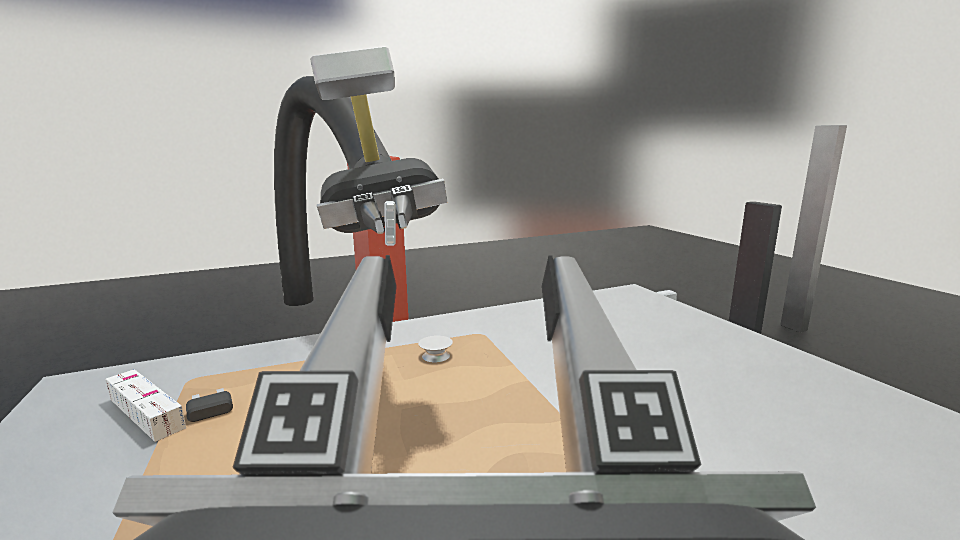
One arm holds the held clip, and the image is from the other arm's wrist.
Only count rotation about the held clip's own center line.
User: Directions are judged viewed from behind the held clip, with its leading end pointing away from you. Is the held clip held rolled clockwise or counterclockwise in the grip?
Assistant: counterclockwise
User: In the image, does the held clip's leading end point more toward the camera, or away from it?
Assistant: toward
